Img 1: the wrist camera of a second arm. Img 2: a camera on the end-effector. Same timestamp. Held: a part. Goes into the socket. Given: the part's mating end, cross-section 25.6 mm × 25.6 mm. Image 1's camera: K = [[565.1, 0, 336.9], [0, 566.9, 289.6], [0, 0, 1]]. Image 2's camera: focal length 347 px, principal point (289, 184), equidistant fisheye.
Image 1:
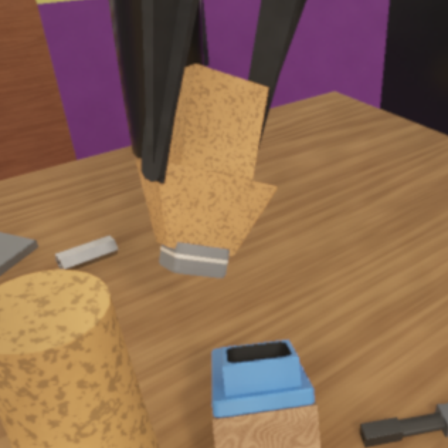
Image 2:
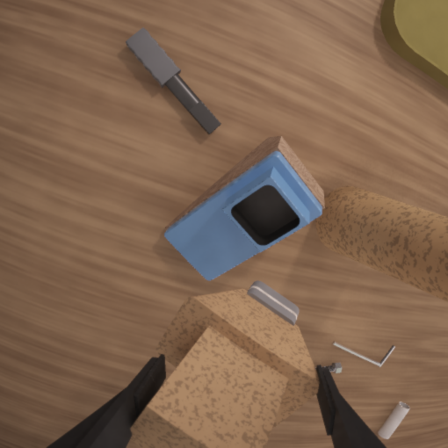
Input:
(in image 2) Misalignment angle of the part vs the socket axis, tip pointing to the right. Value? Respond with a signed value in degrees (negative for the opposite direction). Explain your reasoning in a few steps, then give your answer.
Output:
Tip at (265, 310)
50 mm back along its center line: (229, 376)
If it were straight, that would be at (251, 397)
The difference has a component of 25.1 px to the left
At about 2.71 px/mm, that's 25.1 / 2.71 = 9.3 mm
Its rear end leans asin(9.3 / 50) = 11° that way, so its tip points to the right
So: 11
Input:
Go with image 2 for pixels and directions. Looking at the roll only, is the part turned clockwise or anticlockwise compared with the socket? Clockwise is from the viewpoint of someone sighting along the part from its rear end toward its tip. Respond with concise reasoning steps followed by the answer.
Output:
Across its tip, its midline runs from (245, 295) to (286, 324)
Matched to the socket, that would run from (251, 290) to (280, 328)
So it's rolled about 21° anticlockwise
So: Anticlockwise
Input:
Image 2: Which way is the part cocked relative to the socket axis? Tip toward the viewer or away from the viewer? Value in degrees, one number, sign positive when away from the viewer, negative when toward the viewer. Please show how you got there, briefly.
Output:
If it were straight, the part would be seen about 45° from end-on
It's seen about 35° from end-on
Its rear end leans 45 - 35 = 10° toward the viewer, so its tip points away from the viewer
So: 10
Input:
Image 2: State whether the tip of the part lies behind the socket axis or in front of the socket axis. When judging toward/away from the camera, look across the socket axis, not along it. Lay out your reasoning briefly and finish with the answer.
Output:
Image 2: tip at (265, 310), socket at (265, 216)
Image 1: tip at (191, 271), socket at (258, 351)
Let g be the gap along the axis, d the offset away from image 2's camera, and s the offset to the right in image 2
s ≈ 9.7 mm
In image 2 it looks 43.9 mm out along the axis: 0.5 g + 0.87 d - 0.05 s = 43.9
In image 1 it looks 40.9 mm out along the axis: 0.97 g + 0.18 d - 0.18 s = 40.9
Solving: g = 38.6 mm, d = 28.8 mm
So: Behind
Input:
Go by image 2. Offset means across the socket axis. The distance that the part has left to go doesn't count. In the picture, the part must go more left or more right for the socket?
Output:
More left
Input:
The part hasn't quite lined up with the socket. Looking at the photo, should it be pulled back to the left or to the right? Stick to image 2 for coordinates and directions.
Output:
It should be pulled back to the left.
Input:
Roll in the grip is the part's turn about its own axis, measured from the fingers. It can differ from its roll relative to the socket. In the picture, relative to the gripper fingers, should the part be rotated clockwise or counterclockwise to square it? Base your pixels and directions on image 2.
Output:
It should be rotated counterclockwise.
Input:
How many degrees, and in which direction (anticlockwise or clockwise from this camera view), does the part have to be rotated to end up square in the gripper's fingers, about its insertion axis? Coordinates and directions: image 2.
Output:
30°, anticlockwise
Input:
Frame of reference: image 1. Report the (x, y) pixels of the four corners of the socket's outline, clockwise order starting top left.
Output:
(225, 347), (285, 340), (293, 356), (227, 364)
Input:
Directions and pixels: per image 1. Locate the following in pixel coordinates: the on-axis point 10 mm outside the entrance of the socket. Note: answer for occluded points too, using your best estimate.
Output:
(256, 330)
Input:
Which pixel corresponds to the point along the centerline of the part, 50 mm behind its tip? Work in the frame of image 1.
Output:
(209, 164)
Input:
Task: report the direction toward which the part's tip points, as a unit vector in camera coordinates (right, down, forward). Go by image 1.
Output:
[-0.19, 0.97, 0.12]
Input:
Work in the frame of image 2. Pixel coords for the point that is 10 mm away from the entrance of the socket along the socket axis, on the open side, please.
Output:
(262, 226)
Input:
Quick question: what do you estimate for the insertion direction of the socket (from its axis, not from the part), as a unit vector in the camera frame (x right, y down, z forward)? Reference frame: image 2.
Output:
[0.06, -0.40, 0.92]
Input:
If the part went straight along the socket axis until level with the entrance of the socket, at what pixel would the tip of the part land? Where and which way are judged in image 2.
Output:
(273, 263)
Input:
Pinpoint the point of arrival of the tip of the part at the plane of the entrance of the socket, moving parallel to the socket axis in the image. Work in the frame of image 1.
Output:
(200, 350)
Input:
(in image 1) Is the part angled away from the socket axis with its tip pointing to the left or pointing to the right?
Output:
Left
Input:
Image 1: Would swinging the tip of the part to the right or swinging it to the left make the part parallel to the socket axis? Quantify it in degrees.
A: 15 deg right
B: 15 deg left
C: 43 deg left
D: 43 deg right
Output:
A
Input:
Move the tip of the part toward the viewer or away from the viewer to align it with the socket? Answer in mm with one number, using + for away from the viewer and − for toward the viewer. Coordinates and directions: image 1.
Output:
-15.1
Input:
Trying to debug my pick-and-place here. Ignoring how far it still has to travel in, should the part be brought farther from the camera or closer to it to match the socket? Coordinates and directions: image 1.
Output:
Closer
